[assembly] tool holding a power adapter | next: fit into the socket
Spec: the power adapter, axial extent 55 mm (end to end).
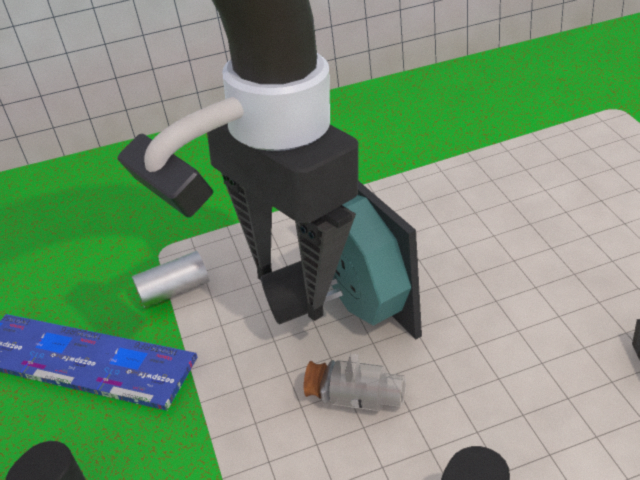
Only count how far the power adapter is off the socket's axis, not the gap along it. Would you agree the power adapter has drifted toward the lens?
No

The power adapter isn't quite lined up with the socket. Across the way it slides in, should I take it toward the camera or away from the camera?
toward

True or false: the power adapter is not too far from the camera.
False

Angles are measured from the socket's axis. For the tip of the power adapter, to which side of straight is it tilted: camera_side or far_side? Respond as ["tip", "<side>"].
["tip", "camera_side"]

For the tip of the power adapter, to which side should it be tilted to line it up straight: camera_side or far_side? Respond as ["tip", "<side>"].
["tip", "far_side"]

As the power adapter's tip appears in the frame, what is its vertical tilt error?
Tip tilted down

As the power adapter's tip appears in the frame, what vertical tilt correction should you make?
Tip tilted up

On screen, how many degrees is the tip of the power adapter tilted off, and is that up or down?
6°, down
